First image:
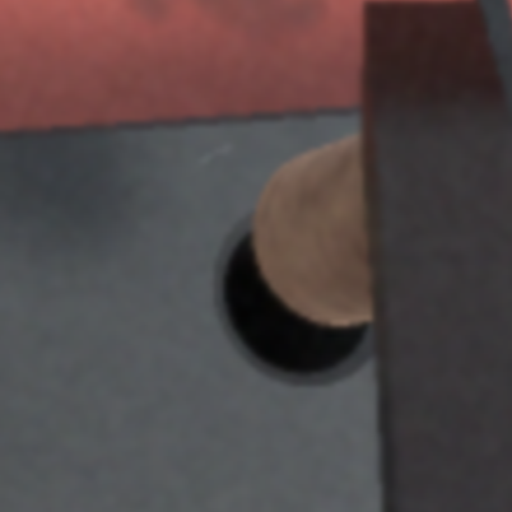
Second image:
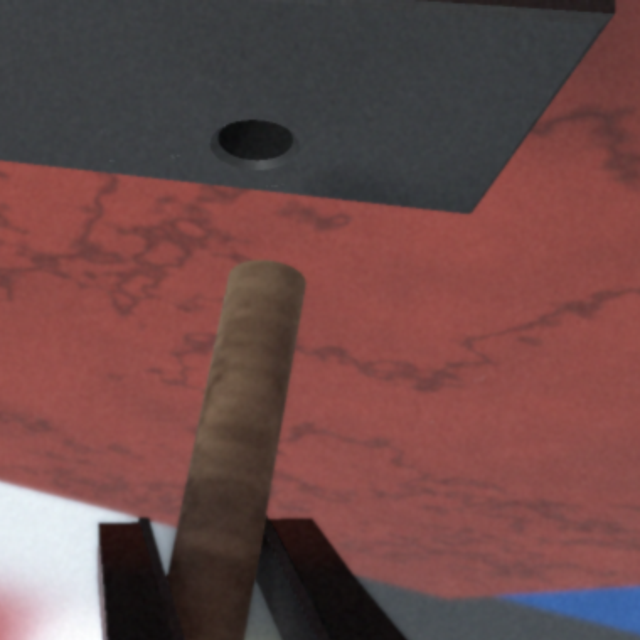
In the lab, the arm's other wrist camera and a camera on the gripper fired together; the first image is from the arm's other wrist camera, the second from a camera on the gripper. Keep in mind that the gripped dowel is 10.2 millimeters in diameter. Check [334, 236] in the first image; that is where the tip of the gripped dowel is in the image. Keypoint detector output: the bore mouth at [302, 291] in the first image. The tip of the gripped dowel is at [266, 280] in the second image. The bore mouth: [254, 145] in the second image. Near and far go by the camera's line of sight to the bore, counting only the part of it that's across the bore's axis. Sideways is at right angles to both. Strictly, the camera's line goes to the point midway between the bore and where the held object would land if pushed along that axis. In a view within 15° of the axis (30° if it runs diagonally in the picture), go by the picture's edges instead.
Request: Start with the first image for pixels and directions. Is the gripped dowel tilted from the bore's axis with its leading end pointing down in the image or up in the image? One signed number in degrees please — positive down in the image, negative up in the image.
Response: -6
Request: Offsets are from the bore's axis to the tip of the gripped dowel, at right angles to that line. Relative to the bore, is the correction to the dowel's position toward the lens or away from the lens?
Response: Away from the lens
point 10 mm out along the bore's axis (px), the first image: [349, 264]
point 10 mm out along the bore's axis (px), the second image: [244, 206]
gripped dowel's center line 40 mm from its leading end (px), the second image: [214, 559]
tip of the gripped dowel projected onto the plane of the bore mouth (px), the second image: [287, 149]
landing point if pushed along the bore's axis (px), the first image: [237, 297]
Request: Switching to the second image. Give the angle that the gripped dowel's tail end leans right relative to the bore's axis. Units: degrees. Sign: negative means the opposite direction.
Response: -2
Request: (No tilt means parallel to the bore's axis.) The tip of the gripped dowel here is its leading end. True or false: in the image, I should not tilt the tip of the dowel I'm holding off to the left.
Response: False
